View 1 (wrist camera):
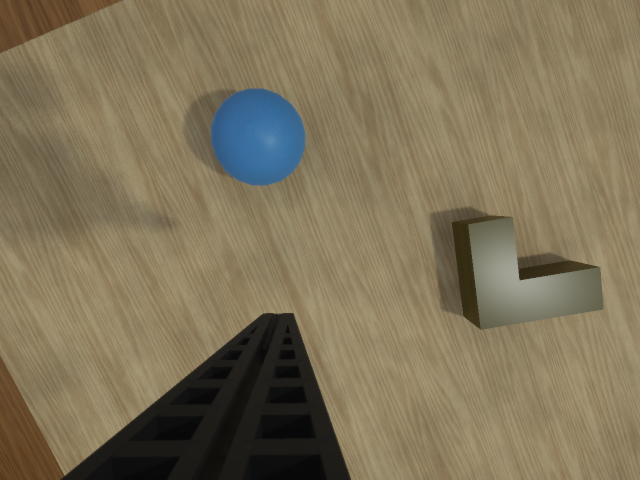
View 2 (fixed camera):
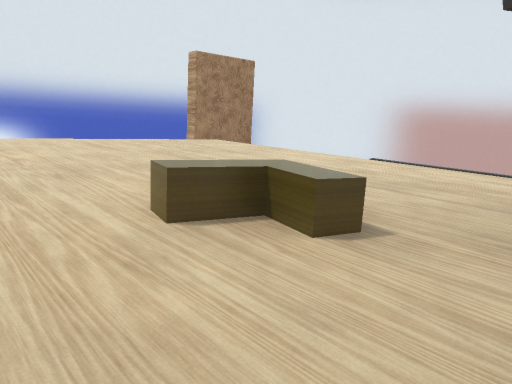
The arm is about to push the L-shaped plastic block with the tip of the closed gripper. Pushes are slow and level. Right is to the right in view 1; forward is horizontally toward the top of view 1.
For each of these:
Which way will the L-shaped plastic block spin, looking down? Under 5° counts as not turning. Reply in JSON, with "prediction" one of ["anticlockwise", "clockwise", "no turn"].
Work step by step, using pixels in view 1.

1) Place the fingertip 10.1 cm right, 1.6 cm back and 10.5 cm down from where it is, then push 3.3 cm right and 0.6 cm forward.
Center of mass: (512, 278)
Path: (444, 290) to (492, 282)
Looking along the push, its line passes 0.1 cm left of the center of mass.
That leaves almost no lever to turn it.
Answer: {"prediction": "no turn"}
